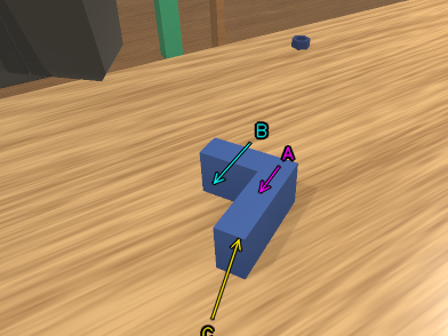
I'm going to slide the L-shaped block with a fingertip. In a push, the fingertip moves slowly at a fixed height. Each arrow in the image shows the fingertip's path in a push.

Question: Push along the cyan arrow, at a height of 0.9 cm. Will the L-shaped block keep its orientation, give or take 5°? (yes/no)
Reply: no
